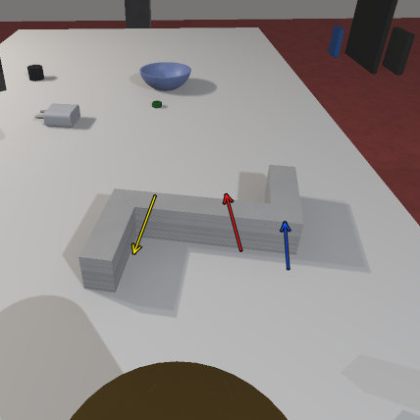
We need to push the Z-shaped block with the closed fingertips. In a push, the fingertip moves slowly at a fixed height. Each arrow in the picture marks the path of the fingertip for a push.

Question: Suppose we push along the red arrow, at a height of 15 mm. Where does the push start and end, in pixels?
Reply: From [241, 250] to [226, 194]

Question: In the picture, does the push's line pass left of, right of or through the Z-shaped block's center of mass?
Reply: Right of it

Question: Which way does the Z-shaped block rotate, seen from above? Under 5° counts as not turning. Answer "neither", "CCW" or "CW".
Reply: CCW
